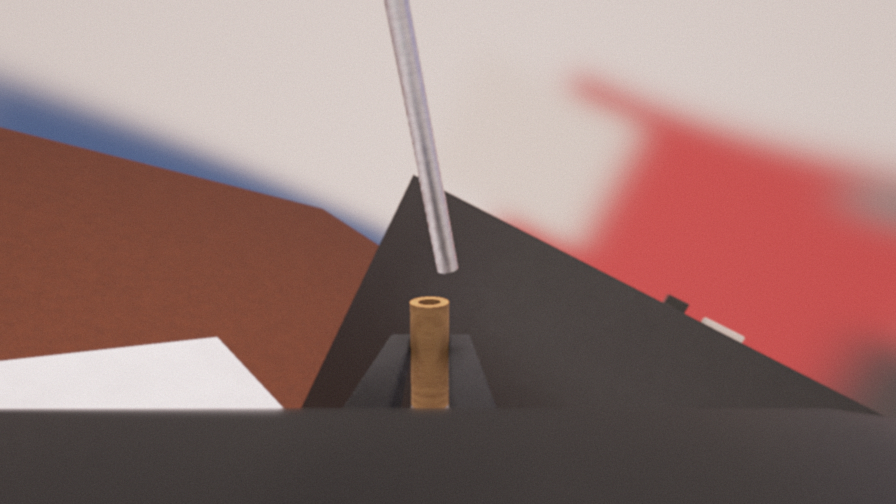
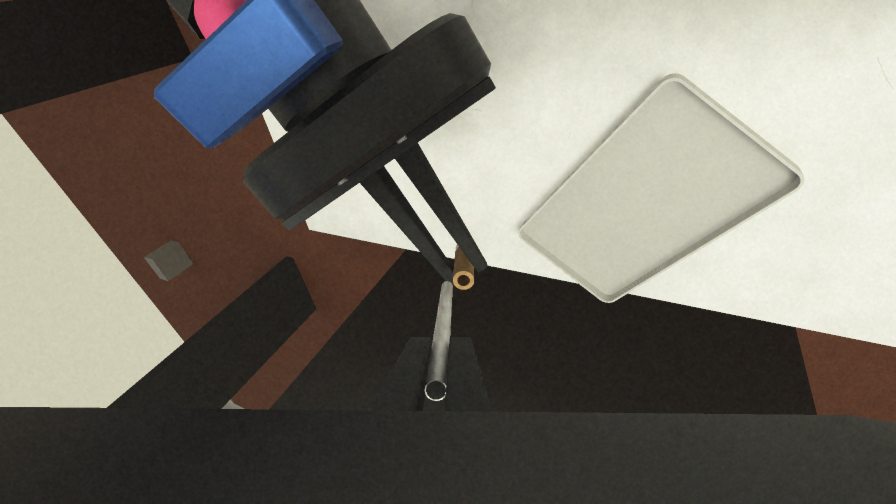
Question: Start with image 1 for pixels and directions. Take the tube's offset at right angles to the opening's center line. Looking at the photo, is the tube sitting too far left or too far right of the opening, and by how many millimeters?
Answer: Too far right, 5.1 mm
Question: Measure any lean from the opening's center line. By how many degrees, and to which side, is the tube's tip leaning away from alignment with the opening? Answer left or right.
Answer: 10 degrees, right
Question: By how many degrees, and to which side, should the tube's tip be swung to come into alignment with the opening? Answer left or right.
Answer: 10 degrees, left
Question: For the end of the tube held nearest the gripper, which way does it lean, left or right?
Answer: left
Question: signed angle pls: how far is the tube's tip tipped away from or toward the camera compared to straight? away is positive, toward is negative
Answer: +12°
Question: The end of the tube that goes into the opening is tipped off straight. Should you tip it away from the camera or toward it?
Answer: toward
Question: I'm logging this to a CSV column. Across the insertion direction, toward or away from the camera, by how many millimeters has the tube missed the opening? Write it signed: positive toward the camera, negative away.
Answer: 6.6
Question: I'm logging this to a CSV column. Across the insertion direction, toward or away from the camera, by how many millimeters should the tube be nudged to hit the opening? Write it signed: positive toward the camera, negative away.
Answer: -6.6
